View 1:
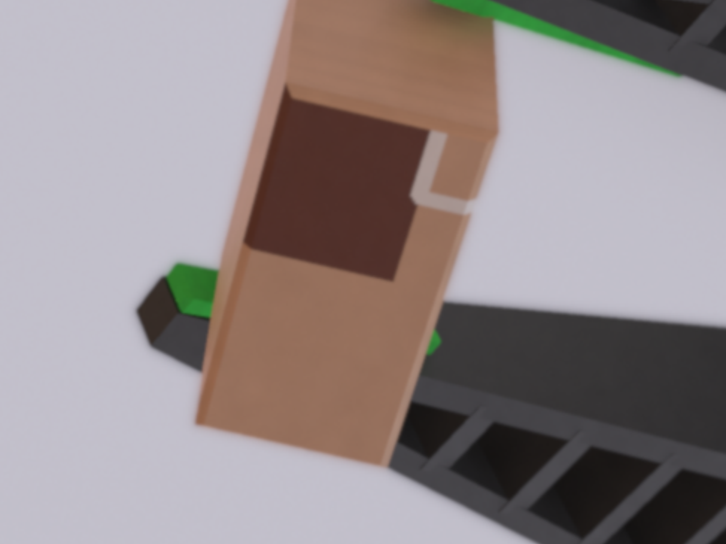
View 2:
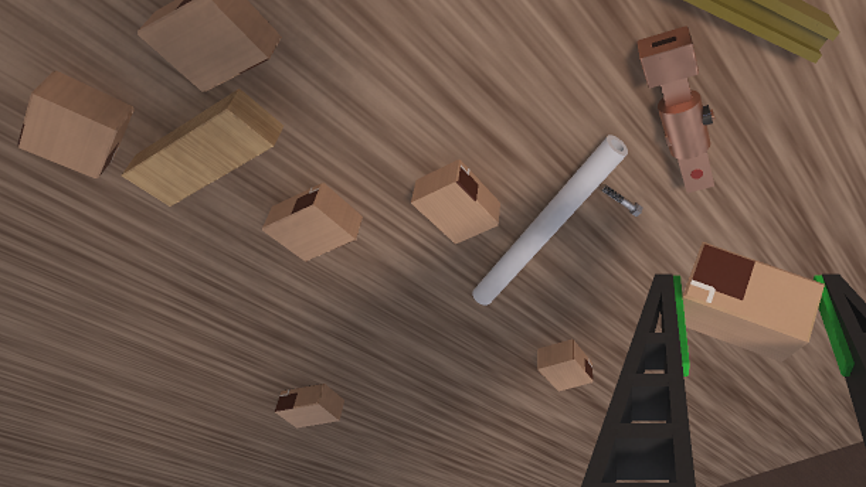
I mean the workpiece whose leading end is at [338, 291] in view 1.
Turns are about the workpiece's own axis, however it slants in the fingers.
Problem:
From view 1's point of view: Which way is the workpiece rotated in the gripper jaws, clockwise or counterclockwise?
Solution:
Counterclockwise
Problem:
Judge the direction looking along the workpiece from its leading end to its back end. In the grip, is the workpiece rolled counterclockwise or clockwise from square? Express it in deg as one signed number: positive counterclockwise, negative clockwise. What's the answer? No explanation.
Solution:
20
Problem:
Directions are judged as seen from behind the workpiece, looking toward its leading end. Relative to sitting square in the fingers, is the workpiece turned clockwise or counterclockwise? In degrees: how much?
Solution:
20° clockwise
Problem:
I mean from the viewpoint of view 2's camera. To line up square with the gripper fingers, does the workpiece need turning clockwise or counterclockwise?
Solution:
Counterclockwise
